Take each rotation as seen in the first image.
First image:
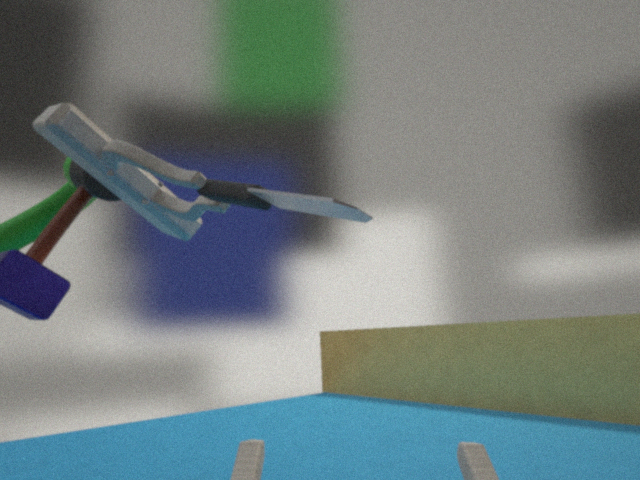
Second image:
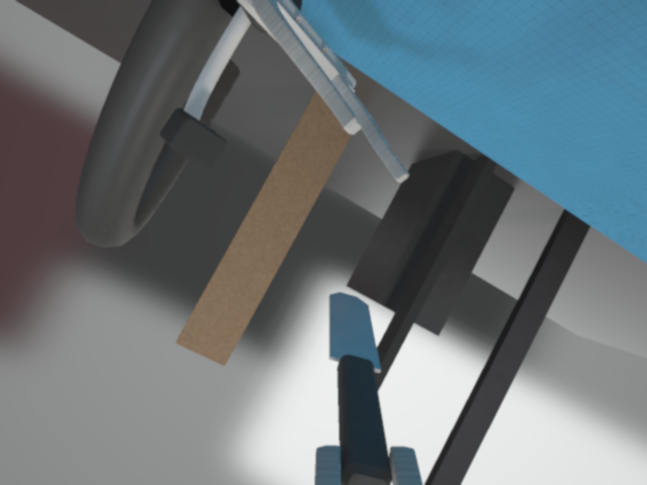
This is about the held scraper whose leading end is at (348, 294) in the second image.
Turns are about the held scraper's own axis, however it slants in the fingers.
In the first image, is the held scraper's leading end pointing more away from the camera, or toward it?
Toward

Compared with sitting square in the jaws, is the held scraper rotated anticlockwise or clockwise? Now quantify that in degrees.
17° anticlockwise

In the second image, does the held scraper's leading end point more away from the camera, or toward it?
Away
